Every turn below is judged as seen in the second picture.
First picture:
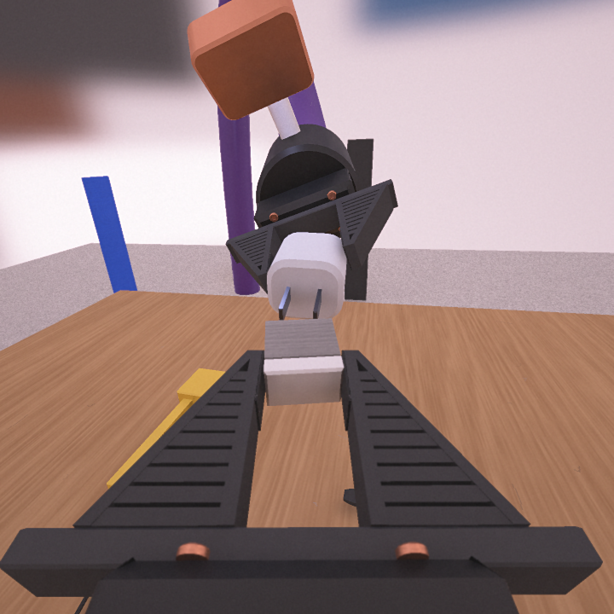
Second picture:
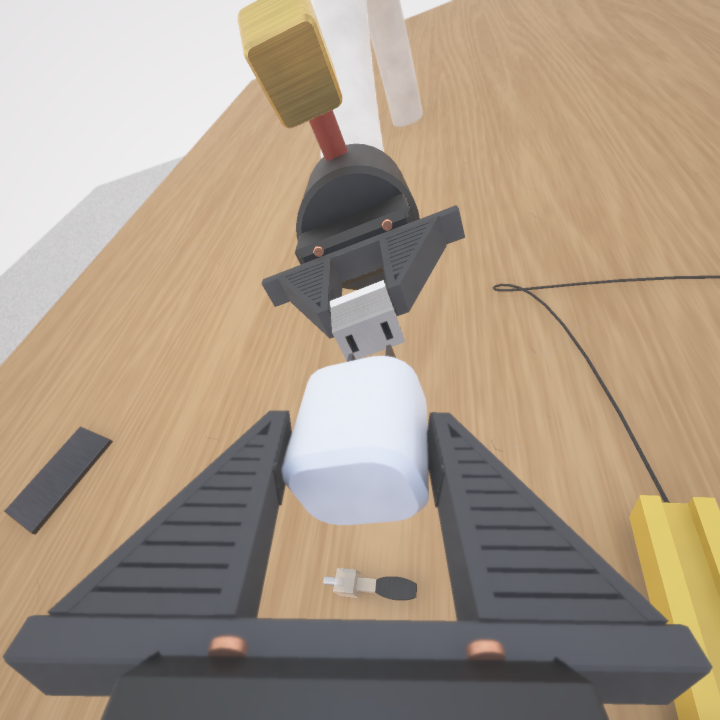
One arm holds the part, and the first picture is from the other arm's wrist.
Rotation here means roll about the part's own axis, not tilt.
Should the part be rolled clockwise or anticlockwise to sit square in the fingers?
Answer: Clockwise

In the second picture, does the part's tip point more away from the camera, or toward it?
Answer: Away

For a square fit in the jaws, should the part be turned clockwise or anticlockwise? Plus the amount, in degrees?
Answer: 21 degrees clockwise
